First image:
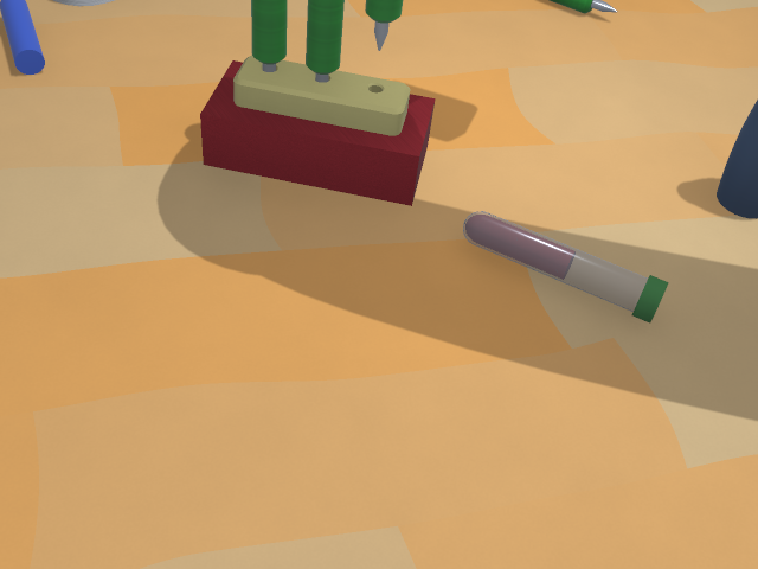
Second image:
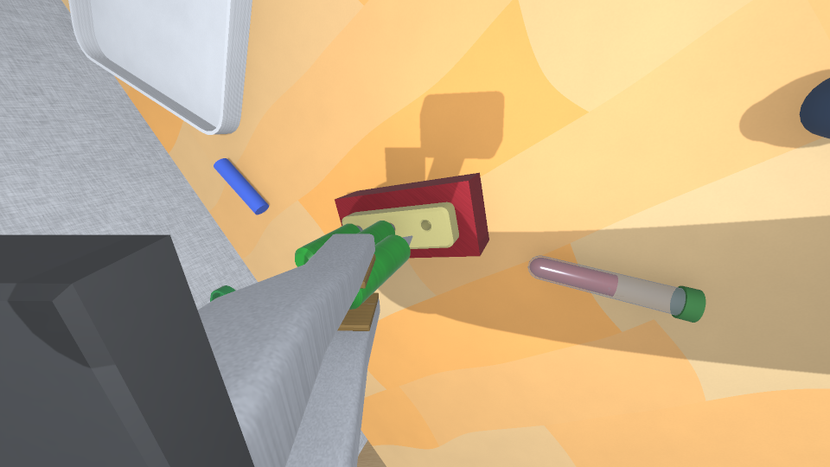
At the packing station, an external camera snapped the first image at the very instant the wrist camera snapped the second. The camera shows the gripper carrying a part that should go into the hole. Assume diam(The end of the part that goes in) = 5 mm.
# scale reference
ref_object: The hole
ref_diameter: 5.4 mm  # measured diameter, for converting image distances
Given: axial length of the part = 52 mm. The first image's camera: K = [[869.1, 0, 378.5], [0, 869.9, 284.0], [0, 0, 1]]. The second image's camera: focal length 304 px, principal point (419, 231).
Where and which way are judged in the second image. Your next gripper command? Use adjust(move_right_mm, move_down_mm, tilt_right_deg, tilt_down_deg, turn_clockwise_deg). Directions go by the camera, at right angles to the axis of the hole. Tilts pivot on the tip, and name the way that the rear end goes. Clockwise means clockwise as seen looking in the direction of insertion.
adjust(0.1, 0.1, 0, 0, 0)
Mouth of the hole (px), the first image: (375, 87)
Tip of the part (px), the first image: (379, 50)
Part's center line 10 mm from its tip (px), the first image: (381, 25)
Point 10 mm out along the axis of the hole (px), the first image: (377, 64)
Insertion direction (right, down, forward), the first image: [-0.09, 0.70, 0.71]
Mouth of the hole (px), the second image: (425, 225)
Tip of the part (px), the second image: (412, 236)
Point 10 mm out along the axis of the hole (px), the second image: (417, 232)
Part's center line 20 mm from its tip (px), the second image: (390, 253)
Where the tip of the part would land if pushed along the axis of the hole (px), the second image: (425, 225)
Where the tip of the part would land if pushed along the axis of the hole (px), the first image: (375, 87)
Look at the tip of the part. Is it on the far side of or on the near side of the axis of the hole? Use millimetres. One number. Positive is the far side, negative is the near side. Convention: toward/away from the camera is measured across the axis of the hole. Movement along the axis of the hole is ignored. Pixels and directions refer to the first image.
0
